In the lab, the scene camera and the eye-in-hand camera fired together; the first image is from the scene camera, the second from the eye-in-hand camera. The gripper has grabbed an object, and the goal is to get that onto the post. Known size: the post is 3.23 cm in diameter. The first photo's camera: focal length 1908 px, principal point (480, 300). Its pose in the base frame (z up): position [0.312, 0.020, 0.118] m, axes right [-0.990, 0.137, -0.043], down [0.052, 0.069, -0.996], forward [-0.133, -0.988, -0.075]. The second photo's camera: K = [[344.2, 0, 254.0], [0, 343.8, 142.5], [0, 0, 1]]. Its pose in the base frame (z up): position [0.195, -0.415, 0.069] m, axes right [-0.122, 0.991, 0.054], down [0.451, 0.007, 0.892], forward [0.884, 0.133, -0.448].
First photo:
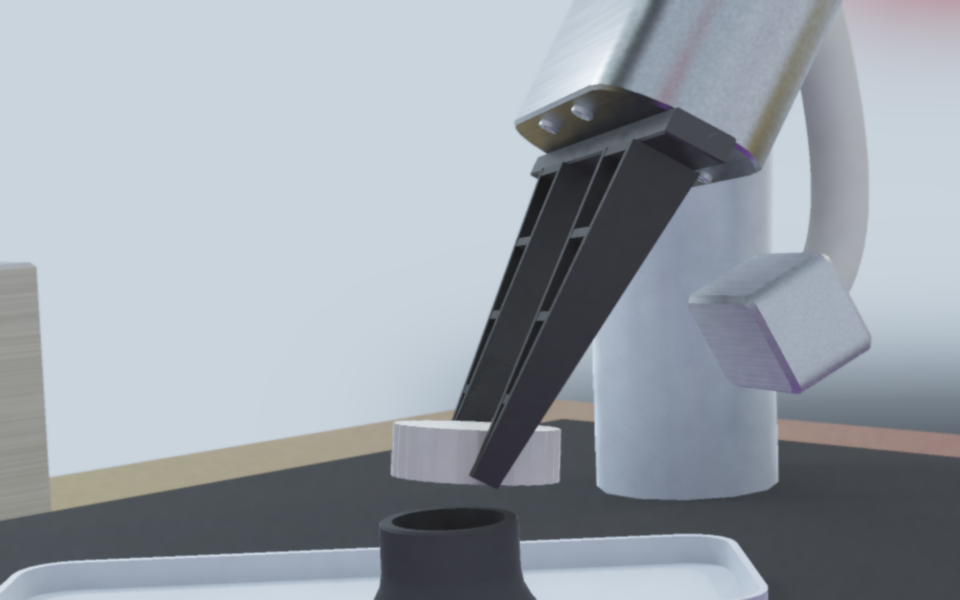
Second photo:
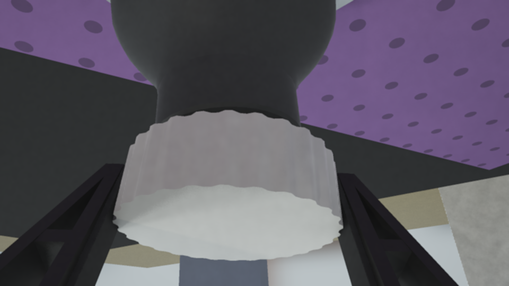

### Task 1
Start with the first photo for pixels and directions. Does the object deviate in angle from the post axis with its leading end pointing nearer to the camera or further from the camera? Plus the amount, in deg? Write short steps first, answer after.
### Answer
Leading end at (475, 477)
10 mm back along its center line: (476, 434)
If it were straight, that would be at (473, 434)
The difference has a component of 0.6 px further from the camera
At about 0.63 px/mm, that's 0.6 / 0.63 = 1.0 mm
Its rear end leans asin(1.0 / 10) = 6° that way, so its leading end points nearer to the camera
Answer: Nearer, 6 deg
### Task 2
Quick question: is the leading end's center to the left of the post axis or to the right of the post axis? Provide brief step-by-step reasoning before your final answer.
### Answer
Leading end at (475, 477), post at (448, 519)
Gap along the axis ≈ 9.1 mm
Pushed straight on, it lands at (476, 517)
Its miss has a component of 28.0 px to the right
Scale that way ≈ 4.35 px/mm
Offset = 28.0 / 4.35 = 6.4 mm
Answer: Right
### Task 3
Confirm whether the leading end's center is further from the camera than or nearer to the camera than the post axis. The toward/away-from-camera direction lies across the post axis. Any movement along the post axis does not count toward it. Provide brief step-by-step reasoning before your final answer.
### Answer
The first photo: leading end at (475, 477), post at (448, 519)
The second photo: leading end at (232, 172), post at (229, 144)
Let g be the gap along the axis, d the offset away from the first photo's camera, and s the offset to the right in the first photo
s ≈ 6.4 mm
In the first photo it looks 9.1 mm out along the axis: 0.98 g + 0.19 d = 9.1
In the second photo it looks 0.6 mm across the axis (right is positive): -0.98 d + 0.19 s = 0.6
Solving: g = 9.2 mm, d = 0.6 mm
Answer: Further
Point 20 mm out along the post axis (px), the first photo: (444, 432)
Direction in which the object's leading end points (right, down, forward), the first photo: [-0.04, 1.00, -0.02]
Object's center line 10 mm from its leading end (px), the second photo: (230, 221)
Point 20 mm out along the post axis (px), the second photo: (231, 235)
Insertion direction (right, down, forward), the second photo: [-0.05, -0.89, 0.45]
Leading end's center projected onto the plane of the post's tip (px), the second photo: (231, 130)
